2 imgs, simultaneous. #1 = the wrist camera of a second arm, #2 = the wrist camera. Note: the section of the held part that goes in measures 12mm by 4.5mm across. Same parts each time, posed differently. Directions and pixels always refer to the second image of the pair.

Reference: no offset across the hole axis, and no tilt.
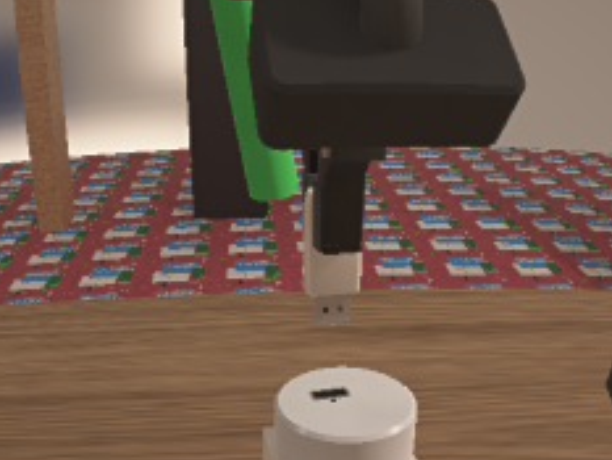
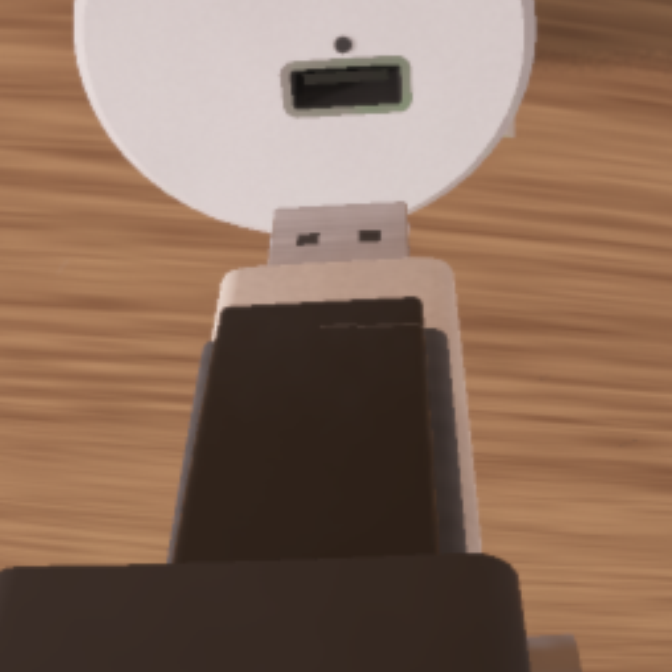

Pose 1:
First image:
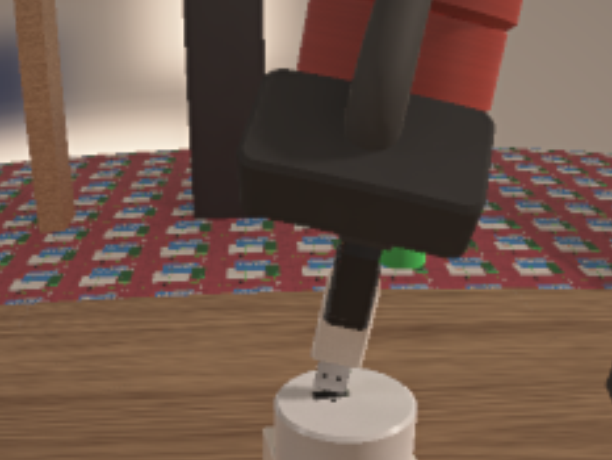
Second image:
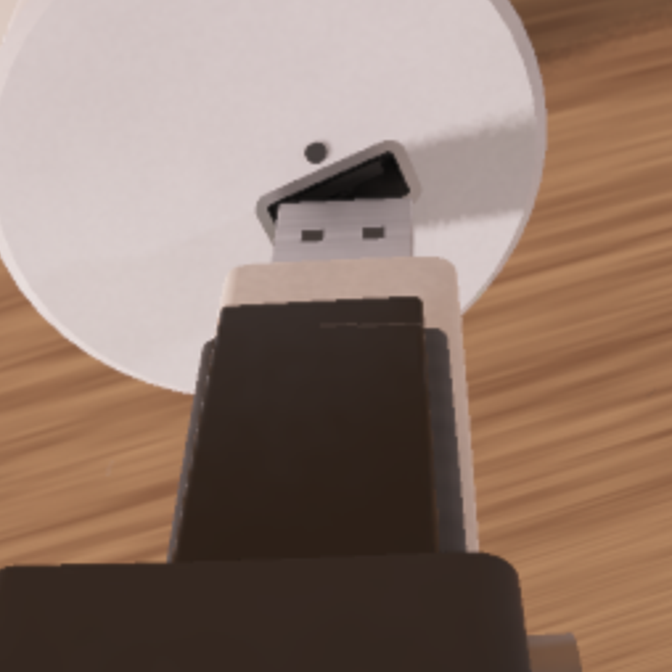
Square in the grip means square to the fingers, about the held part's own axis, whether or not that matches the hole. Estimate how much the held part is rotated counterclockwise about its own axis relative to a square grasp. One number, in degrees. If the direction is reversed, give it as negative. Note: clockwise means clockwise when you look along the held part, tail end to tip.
0

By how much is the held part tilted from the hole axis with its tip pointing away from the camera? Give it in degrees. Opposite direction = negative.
-2

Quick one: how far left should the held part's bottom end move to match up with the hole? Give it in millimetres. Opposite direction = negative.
0
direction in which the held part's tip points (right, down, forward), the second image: [0.02, -0.67, 0.74]

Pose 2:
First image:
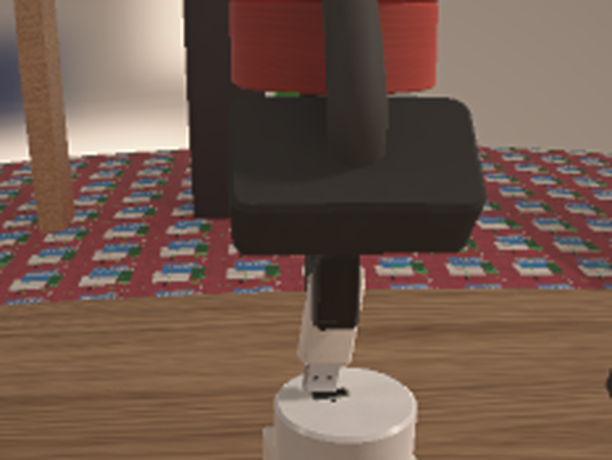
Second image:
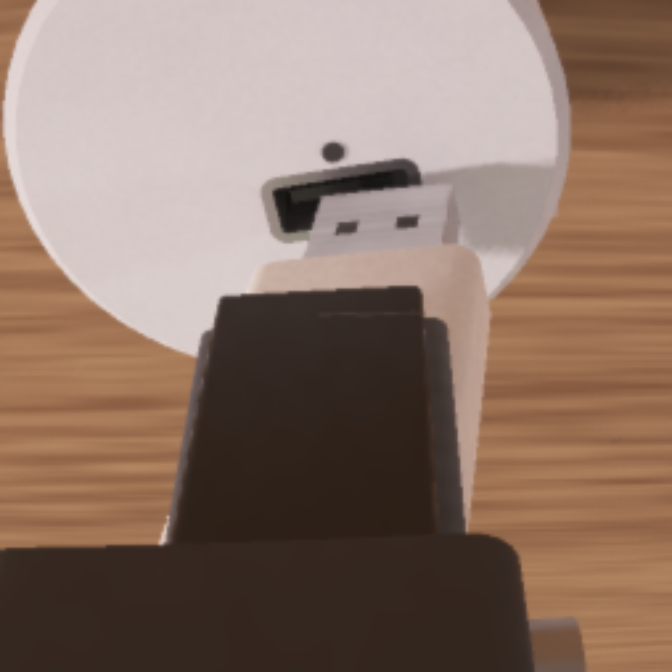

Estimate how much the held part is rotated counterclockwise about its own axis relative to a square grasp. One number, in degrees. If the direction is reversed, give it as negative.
9

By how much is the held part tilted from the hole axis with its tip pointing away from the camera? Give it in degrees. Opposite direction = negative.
-3

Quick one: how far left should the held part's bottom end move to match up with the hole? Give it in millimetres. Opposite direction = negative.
4
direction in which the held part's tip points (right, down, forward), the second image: [0.15, -0.70, 0.70]
